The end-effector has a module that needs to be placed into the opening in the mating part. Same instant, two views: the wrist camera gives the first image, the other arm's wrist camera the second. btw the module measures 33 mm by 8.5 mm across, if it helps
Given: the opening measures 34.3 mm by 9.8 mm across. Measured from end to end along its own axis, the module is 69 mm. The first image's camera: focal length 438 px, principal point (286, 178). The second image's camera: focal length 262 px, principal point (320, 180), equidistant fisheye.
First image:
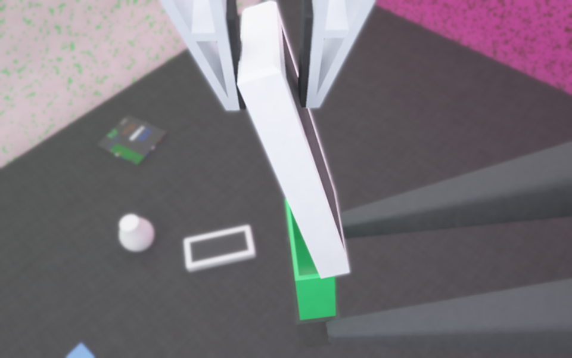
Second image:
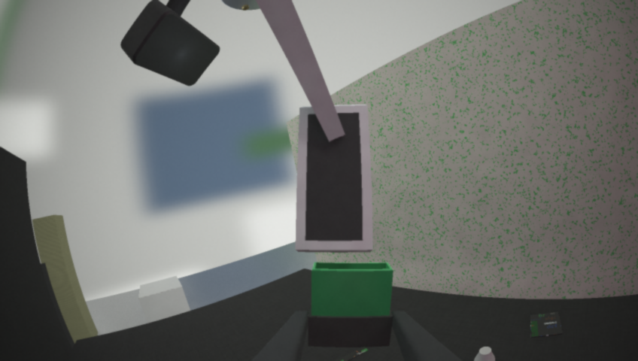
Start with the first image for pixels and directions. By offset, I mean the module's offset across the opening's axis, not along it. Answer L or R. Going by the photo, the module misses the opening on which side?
R
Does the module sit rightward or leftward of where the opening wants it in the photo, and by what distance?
Rightward, 7 mm
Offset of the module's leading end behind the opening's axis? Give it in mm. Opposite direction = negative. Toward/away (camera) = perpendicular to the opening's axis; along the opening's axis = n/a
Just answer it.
-8
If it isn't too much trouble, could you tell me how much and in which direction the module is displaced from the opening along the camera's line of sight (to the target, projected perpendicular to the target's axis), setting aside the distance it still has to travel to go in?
8 mm toward the camera
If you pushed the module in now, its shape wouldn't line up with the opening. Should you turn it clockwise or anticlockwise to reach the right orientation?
Turn it anticlockwise.
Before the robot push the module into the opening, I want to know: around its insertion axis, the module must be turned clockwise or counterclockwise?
Counterclockwise
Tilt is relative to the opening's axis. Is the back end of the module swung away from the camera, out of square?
No
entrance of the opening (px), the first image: (307, 233)
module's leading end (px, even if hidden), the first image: (329, 233)
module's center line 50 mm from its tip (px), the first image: (283, 106)
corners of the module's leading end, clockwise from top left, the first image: (315, 200), (333, 196), (346, 272), (324, 276)
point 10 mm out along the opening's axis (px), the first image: (305, 212)
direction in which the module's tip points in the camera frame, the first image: [0.29, 0.69, 0.66]
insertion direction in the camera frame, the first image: [0.09, 0.74, 0.66]
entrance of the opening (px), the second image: (352, 266)
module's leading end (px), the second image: (334, 252)
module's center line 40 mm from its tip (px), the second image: (334, 164)
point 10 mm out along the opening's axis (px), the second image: (352, 245)
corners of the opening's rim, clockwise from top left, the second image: (316, 262), (386, 262), (390, 268), (314, 268)
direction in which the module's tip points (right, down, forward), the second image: [-0.01, 0.97, -0.23]
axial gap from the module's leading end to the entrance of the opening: 8 mm
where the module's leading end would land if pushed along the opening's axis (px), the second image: (333, 270)
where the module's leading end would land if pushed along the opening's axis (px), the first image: (329, 250)
